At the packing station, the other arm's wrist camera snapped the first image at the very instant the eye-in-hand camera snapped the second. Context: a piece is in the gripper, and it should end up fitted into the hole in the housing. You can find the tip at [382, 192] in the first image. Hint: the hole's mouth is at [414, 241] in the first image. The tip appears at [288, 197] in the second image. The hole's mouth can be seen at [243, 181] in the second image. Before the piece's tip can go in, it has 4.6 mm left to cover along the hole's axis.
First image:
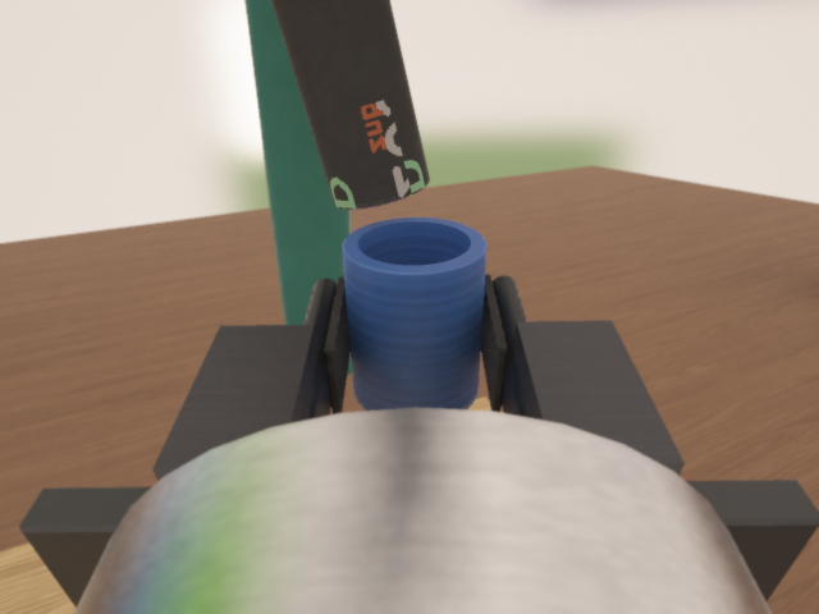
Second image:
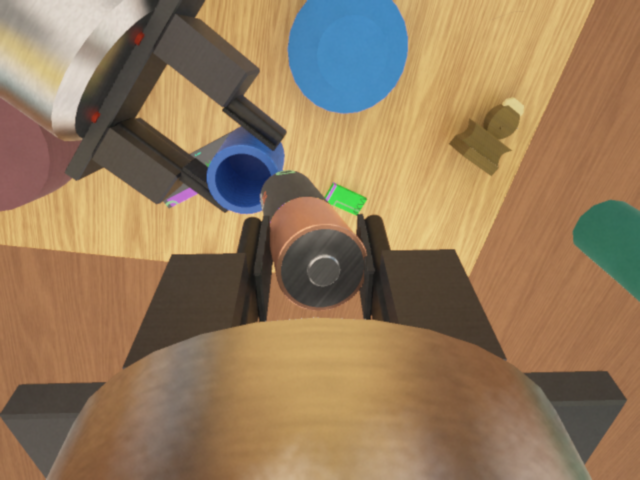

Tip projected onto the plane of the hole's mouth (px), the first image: [383, 213]
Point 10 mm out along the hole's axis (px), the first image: [413, 190]
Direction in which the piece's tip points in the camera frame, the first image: [0.23, 0.86, 0.45]
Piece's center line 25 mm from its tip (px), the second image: [297, 215]
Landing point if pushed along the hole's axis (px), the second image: [288, 193]
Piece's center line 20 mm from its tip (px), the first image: [356, 95]
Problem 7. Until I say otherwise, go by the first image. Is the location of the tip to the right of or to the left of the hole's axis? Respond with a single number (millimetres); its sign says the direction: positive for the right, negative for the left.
-6.2
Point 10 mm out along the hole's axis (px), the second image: [239, 191]
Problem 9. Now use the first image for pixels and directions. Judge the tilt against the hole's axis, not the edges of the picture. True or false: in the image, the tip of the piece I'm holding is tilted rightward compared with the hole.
True
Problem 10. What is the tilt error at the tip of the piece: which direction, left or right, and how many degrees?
Right, 12°
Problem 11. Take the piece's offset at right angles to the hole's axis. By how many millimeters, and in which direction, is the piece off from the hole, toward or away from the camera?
16.5 mm away from the camera
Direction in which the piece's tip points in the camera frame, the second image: [-0.18, -0.32, 0.93]
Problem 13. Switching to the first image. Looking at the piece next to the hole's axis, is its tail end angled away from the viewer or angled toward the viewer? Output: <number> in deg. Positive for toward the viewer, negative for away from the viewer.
-2
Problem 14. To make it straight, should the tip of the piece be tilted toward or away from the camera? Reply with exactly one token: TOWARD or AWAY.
AWAY
